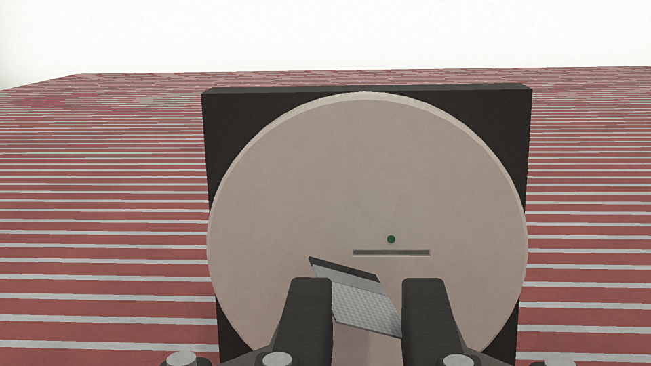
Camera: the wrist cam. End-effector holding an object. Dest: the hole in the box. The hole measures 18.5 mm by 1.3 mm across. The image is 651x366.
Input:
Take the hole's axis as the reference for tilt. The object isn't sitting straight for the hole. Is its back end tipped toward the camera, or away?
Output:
Away
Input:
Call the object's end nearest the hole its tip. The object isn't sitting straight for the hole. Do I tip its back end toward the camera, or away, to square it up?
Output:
Toward
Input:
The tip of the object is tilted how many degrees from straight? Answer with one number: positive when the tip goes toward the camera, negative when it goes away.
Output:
+7°
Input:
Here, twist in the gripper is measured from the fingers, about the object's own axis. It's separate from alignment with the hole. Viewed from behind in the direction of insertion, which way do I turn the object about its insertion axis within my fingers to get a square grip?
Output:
Anticlockwise
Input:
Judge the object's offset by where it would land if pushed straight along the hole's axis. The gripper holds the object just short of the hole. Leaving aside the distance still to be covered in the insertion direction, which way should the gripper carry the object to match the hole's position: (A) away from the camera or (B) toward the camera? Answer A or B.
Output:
B
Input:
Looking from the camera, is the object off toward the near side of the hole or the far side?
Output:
Far side
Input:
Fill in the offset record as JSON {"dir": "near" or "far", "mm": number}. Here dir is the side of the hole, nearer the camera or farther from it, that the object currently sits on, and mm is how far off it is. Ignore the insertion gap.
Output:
{"dir": "far", "mm": 2.0}
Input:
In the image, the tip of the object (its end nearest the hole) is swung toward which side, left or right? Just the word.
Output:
left
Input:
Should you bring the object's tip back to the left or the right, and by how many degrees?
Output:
The right, 16°
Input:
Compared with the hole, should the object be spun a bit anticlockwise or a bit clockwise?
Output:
anticlockwise
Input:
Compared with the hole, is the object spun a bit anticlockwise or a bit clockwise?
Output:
clockwise
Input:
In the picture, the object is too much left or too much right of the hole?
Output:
Too much left
